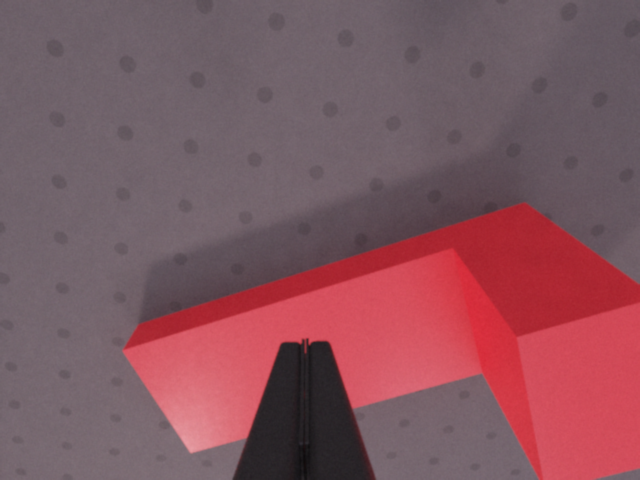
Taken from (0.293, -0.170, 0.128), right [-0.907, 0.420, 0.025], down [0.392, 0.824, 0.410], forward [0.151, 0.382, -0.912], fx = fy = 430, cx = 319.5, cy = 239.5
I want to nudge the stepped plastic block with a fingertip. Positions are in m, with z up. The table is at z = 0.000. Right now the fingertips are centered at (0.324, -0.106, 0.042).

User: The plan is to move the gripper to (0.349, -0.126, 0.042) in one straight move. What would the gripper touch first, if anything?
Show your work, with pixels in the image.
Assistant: Path of the gripper's tip: (305, 360) to (173, 334)
Height above the table: 0.042 m to 0.042 m
Nothing is in the way.
Answer: Nothing

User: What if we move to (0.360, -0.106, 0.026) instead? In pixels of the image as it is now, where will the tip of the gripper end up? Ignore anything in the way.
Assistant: (194, 366)

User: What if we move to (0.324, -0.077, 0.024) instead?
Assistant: (345, 386)

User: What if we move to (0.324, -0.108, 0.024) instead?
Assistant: (303, 312)

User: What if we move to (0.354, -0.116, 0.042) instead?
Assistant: (179, 372)

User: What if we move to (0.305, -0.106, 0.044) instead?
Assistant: (375, 337)

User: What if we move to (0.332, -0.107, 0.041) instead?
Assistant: (275, 362)
